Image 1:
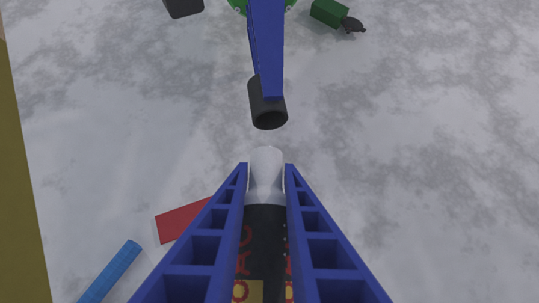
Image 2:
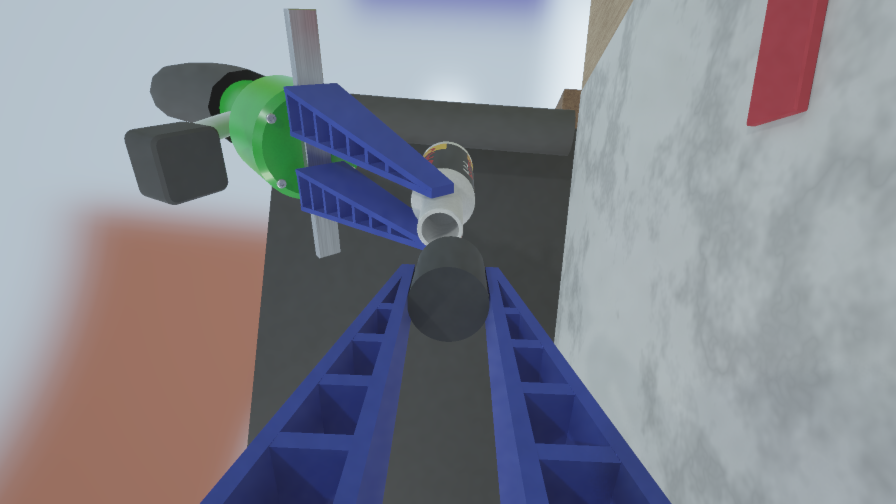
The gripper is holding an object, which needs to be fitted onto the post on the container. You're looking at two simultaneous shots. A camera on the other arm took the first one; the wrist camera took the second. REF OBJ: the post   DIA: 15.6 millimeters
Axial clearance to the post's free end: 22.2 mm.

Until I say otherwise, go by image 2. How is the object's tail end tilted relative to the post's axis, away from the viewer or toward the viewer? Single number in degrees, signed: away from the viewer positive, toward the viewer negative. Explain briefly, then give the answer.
Leading end at [450, 268]
20 mm back along its center line: [448, 295]
If it were straight, that would be at [448, 307]
The difference has a component of 10.9 px toward the viewer
At about 3.25 px/mm, that's 10.9 / 3.25 = 3.4 mm
Its tail end leans asin(3.4 / 20) = 10° that way, so its leading end points away from the viewer
=> -10
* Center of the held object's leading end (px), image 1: [270, 120]
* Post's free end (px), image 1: [266, 153]
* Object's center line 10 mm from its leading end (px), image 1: [267, 106]
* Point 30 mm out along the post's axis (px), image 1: [267, 104]
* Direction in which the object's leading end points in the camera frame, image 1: [0.14, 0.88, -0.44]
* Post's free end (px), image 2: [440, 230]
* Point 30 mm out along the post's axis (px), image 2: [435, 276]
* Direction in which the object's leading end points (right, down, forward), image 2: [0.05, -0.33, 0.94]
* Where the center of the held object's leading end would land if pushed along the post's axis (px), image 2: [451, 235]
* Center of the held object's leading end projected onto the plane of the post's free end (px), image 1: [269, 157]

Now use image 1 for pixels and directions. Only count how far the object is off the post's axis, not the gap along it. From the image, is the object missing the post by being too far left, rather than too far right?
No
